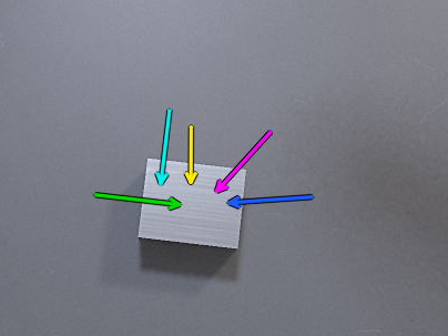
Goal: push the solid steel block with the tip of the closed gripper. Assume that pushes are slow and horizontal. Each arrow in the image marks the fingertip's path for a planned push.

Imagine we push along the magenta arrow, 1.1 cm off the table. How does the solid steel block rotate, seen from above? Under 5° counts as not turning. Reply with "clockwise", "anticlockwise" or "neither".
clockwise
